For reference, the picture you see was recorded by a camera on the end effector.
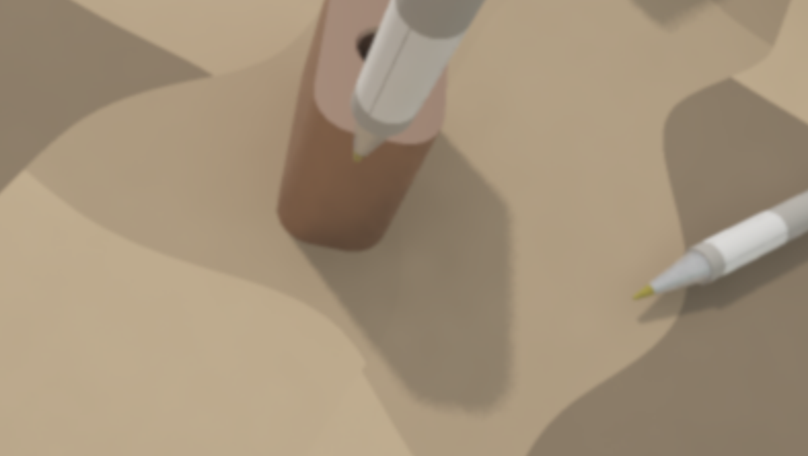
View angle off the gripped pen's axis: 22 deg
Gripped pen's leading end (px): (356, 159)
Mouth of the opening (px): (383, 48)
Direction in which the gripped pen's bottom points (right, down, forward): [-0.24, 0.39, 0.89]
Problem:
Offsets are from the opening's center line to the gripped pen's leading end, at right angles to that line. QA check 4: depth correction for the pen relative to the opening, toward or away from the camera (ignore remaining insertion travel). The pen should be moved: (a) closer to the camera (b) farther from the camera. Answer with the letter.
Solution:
b
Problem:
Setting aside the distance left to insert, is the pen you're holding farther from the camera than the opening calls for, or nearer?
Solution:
Nearer
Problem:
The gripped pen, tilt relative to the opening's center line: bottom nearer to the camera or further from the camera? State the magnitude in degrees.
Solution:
Further, 13 deg
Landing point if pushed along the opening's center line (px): (342, 193)
